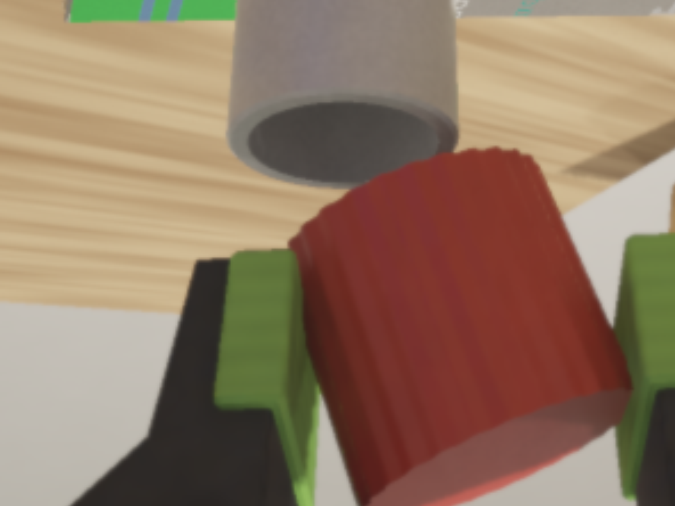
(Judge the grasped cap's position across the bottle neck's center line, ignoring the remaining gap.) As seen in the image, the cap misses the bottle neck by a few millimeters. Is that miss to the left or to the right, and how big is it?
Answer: To the right, 7 mm
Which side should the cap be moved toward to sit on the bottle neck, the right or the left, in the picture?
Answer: left
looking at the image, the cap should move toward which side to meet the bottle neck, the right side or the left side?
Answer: the left side
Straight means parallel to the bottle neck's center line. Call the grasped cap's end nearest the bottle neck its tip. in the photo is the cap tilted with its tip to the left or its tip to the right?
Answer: left
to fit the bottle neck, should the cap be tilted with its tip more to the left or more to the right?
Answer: right
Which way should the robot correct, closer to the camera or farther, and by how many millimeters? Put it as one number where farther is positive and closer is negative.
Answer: -4 mm
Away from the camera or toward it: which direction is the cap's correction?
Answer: Toward the camera.
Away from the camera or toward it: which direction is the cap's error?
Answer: Away from the camera.
